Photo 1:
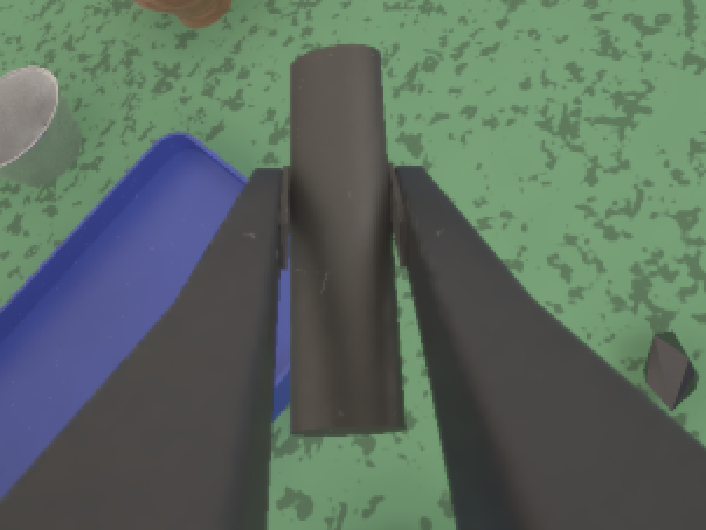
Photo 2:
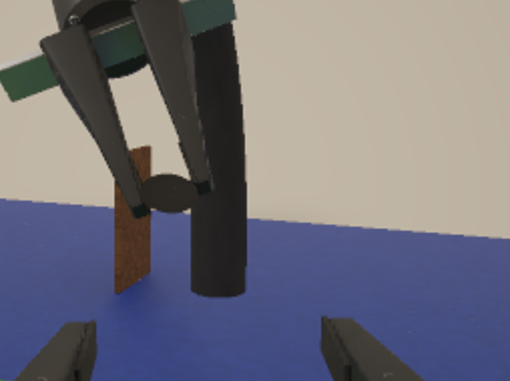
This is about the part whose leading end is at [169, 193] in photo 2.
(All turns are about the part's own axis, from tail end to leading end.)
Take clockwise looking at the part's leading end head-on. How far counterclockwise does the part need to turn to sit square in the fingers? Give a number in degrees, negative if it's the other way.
+27

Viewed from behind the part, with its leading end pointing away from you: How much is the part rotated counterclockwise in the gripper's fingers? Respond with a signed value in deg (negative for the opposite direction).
+27

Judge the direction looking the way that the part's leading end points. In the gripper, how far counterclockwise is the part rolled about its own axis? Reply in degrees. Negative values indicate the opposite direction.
+27

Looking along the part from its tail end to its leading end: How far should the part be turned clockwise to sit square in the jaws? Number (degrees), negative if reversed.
+27
